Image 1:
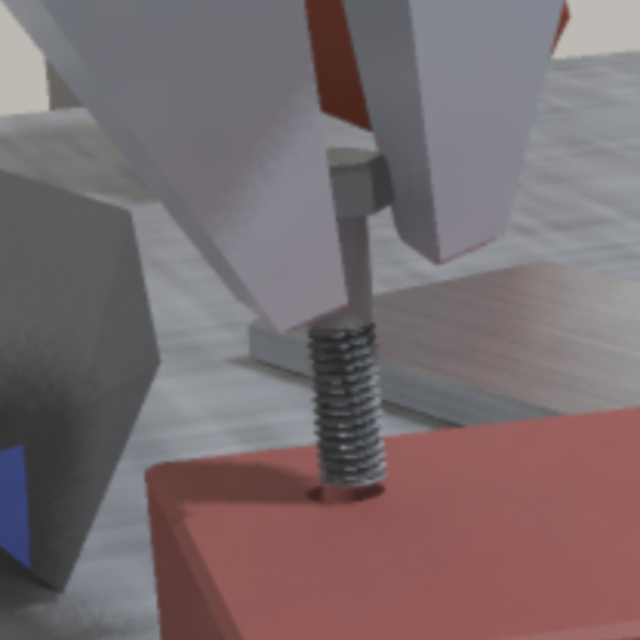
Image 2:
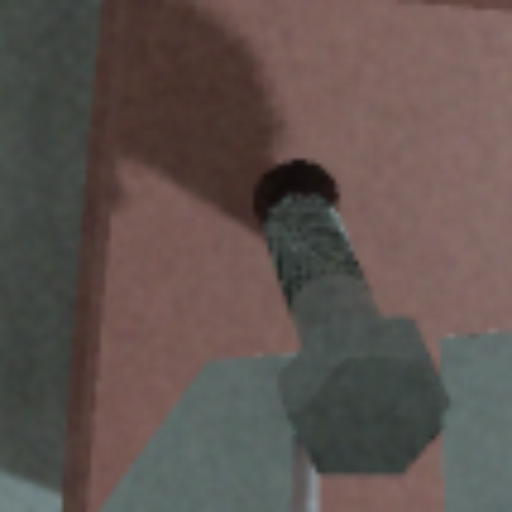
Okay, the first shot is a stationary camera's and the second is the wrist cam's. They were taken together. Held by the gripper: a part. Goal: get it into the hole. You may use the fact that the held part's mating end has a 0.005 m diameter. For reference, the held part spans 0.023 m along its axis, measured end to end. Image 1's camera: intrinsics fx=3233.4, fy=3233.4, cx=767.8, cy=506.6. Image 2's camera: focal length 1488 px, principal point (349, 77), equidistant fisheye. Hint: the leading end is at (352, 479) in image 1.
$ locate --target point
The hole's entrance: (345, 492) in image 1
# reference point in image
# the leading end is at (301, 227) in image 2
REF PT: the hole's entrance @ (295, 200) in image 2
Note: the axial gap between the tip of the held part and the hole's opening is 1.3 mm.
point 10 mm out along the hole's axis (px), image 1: (335, 356)
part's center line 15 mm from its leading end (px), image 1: (336, 272)
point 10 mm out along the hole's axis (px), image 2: (321, 268)
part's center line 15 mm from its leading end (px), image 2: (344, 339)
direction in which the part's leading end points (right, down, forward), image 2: [-0.18, -0.32, 0.93]
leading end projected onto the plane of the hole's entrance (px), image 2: (298, 219)
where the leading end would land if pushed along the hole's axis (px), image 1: (354, 496)

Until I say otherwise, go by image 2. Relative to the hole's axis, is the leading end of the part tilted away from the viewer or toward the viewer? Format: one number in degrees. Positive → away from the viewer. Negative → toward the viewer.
0

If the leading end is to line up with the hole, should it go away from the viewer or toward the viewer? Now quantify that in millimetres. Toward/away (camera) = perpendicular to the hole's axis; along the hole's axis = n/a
toward, 1 mm

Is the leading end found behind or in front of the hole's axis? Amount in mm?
behind, 1 mm
